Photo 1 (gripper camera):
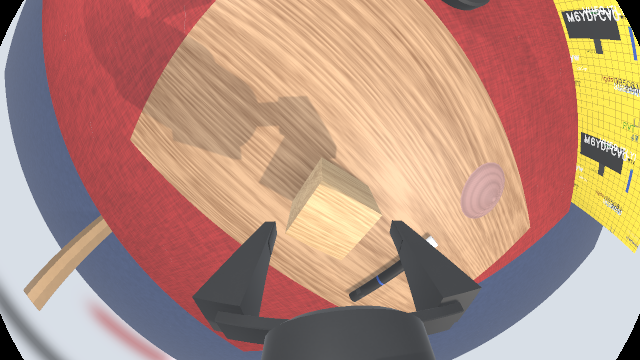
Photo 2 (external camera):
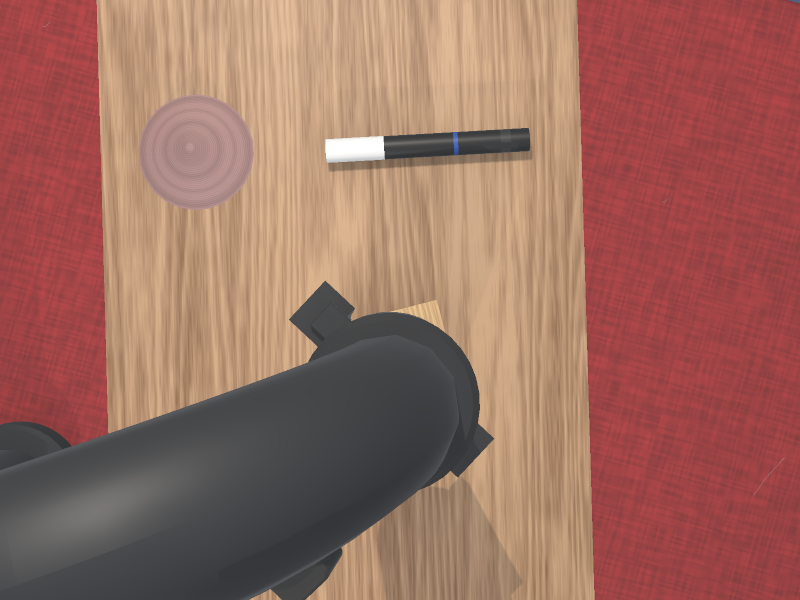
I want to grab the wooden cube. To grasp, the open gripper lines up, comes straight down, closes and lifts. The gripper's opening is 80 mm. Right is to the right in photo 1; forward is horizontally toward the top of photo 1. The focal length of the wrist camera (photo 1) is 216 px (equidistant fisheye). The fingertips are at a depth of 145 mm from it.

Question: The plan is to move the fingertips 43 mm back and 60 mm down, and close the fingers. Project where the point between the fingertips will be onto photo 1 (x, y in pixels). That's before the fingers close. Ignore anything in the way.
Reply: (329, 228)

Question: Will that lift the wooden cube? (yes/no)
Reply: no
